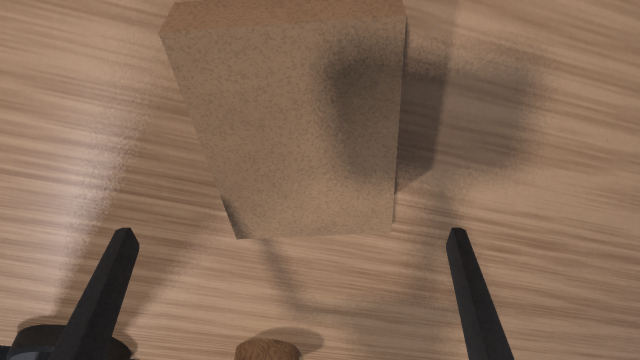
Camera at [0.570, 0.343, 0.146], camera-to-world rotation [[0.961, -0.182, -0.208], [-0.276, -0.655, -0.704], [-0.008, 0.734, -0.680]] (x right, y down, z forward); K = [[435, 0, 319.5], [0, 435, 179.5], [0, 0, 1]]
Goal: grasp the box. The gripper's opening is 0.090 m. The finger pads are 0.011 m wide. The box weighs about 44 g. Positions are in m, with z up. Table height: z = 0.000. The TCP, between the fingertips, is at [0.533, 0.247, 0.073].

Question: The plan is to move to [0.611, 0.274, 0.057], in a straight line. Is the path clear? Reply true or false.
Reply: true

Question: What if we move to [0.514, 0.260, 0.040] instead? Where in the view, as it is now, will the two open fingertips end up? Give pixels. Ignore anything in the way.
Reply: [91, 141] and [366, 141]

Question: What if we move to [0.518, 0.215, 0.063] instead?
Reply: [158, 269] and [407, 269]

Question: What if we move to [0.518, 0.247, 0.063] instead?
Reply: [103, 217] and [393, 217]
